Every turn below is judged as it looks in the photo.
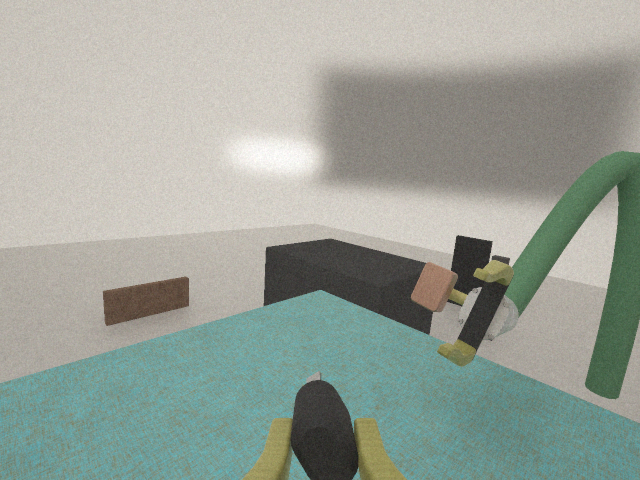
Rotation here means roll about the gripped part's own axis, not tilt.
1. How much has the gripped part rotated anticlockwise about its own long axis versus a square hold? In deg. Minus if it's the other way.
30
